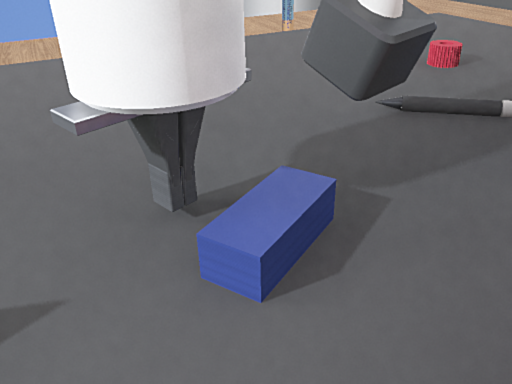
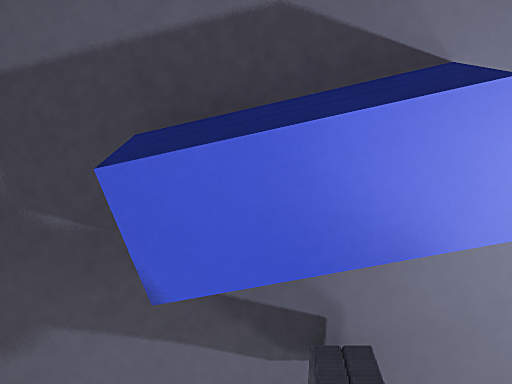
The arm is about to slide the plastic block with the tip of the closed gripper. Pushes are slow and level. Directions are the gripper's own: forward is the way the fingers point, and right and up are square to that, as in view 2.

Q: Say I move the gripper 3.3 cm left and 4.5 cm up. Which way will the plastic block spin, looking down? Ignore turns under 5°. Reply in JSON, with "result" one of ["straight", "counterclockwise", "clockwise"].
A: {"result": "clockwise"}

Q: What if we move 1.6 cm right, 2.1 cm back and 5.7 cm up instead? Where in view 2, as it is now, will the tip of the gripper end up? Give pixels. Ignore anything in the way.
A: [496, 213]

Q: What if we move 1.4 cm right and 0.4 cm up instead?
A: [393, 355]

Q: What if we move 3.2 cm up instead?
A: [349, 267]
